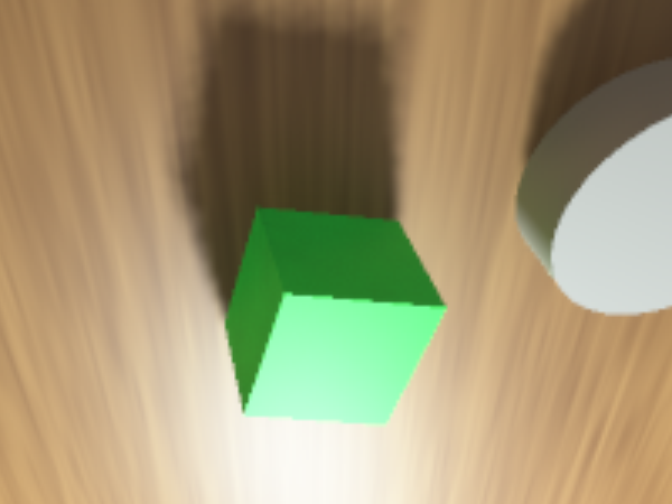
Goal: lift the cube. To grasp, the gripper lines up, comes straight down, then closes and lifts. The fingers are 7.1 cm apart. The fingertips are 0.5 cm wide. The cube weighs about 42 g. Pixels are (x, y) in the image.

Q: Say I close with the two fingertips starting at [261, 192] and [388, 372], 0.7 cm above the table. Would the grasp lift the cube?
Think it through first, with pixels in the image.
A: Way in: clear.
The fingers overlap it by 2.9 cm from their tips.
Width at the pads: 5.0 cm
Once gripped, the pads press on it head-on.
Weight: about 42 g
Center of mass: [322, 317], 0.4 cm horizontally from the middle of where it's gripped
The pads can hold that.
Answer: Yes
